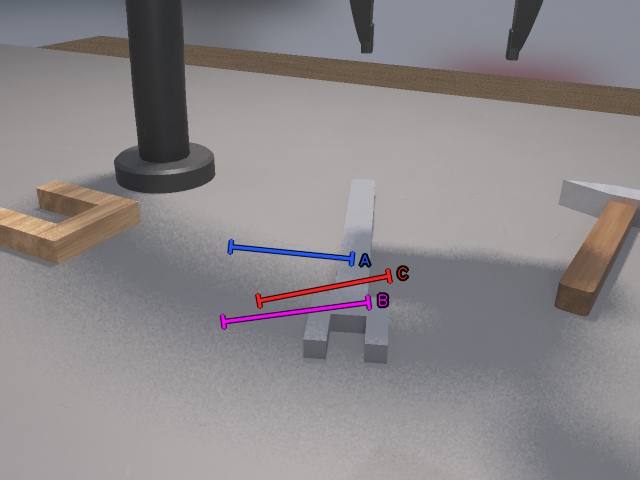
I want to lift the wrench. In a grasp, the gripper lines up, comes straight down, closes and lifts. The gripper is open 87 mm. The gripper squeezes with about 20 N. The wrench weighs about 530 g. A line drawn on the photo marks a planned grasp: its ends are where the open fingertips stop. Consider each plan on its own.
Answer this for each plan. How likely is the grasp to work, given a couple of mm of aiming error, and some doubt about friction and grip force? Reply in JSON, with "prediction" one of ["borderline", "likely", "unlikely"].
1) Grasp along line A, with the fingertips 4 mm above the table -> {"prediction": "unlikely"}
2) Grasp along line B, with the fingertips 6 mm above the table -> {"prediction": "unlikely"}
